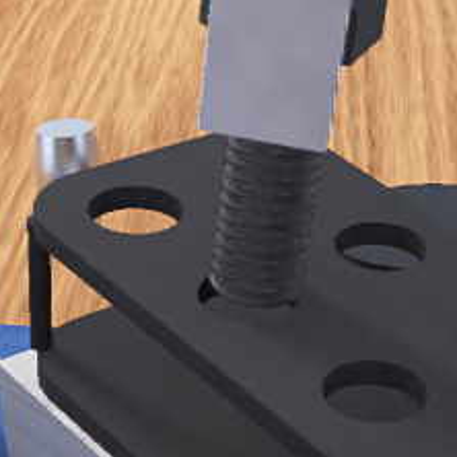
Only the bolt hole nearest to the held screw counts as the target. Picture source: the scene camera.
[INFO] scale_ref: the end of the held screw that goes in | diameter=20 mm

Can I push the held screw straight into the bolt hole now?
Not yet. Swing the held screw's back end 4° to the left and 3° nearer to the camera, pivoting on its leading end. Shift the held screw 2 mm to the left and 1 mm nearer to the camera. Then slide it straight in.
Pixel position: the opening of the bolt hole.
[248, 294]
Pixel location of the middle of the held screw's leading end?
[256, 285]
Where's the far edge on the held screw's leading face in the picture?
[257, 264]
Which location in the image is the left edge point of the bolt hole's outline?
[197, 291]
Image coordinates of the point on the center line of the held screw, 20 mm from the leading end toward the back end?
[267, 201]
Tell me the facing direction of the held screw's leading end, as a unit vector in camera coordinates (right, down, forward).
[-0.20, 0.86, 0.48]
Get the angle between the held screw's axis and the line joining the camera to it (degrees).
60
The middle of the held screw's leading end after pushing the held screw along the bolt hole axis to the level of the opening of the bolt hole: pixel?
[255, 293]
